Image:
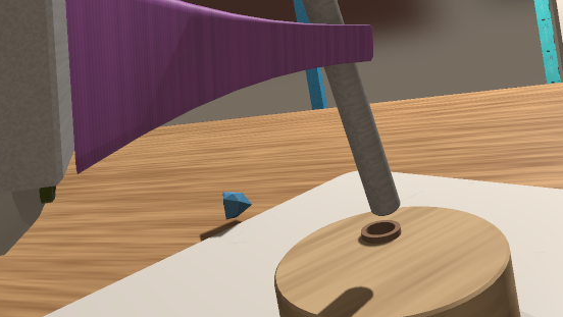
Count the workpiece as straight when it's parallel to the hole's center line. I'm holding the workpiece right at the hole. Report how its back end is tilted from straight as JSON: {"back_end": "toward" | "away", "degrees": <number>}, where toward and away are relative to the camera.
{"back_end": "toward", "degrees": 9}
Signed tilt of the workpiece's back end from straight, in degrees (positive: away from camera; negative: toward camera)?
-9°
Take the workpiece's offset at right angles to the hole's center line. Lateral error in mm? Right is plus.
2.3 mm
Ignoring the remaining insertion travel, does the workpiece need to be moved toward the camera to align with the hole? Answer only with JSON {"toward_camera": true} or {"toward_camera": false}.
{"toward_camera": false}
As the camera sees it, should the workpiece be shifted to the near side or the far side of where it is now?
the far side
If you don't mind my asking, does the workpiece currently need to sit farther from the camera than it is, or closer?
farther
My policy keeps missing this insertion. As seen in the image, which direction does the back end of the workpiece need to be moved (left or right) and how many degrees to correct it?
Right, 8 degrees
